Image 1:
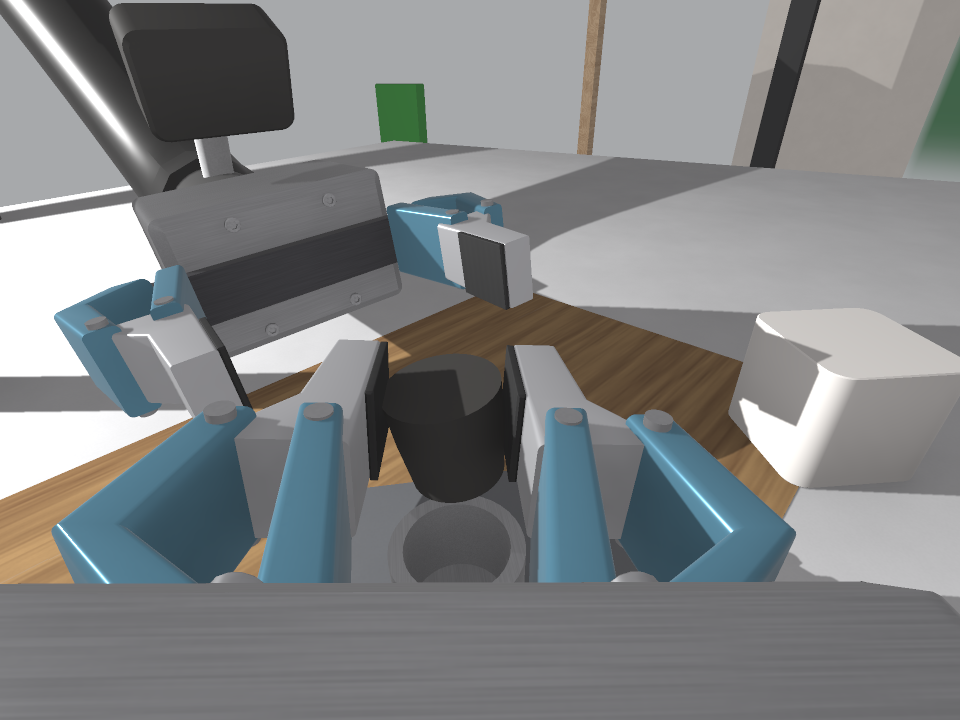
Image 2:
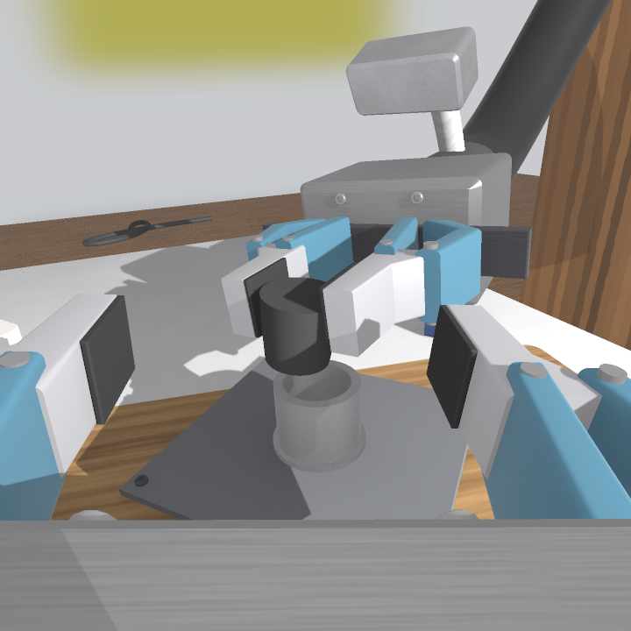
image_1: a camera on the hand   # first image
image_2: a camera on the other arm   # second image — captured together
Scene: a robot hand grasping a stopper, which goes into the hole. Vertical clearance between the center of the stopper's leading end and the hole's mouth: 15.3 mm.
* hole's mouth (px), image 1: (456, 545)
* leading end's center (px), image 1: (458, 467)
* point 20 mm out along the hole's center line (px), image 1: (453, 483)
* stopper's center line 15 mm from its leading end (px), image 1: (447, 417)
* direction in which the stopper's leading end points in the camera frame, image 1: [0.14, 0.85, 0.51]
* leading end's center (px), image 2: (297, 356)
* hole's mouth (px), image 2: (316, 381)
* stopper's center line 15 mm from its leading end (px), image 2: (299, 318)
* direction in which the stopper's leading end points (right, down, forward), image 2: [-0.07, 0.88, 0.47]
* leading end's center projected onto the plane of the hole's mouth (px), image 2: (299, 394)
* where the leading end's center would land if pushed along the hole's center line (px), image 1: (460, 512)

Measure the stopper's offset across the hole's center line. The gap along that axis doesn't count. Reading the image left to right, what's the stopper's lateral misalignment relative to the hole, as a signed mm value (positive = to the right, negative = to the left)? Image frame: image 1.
+1.3 mm

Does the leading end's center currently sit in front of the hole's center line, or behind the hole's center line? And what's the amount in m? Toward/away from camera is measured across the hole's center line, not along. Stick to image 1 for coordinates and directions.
0.0101 m behind

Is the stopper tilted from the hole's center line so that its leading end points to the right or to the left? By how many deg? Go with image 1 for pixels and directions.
7° right

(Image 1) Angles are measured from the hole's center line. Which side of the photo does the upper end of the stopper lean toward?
The left.

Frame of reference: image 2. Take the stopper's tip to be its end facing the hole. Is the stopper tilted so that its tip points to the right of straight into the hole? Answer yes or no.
no

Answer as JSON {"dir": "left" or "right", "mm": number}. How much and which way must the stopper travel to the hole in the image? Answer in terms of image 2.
{"dir": "right", "mm": 6.4}

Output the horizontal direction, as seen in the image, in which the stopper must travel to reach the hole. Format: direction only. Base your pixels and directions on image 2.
right

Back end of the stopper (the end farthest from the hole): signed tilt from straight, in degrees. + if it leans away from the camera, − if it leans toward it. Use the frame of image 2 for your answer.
-4°
